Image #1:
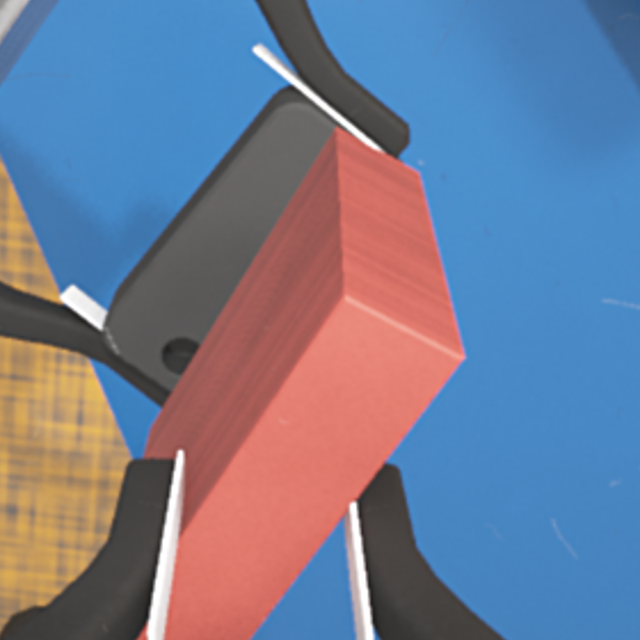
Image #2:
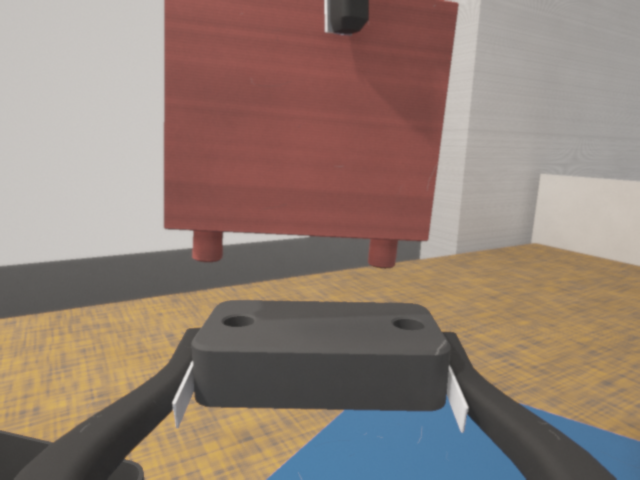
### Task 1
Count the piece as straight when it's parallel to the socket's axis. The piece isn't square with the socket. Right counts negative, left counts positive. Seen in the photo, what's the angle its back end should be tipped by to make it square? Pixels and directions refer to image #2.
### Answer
4°
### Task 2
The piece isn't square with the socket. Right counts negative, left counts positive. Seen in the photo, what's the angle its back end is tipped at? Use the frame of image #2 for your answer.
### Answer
-4°
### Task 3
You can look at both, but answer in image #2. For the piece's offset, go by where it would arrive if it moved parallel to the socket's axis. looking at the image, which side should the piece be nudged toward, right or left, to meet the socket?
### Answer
right
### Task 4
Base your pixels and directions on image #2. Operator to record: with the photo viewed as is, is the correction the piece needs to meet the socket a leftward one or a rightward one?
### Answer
Rightward
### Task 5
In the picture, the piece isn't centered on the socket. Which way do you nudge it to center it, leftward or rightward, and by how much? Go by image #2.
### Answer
Rightward, 7.3 mm
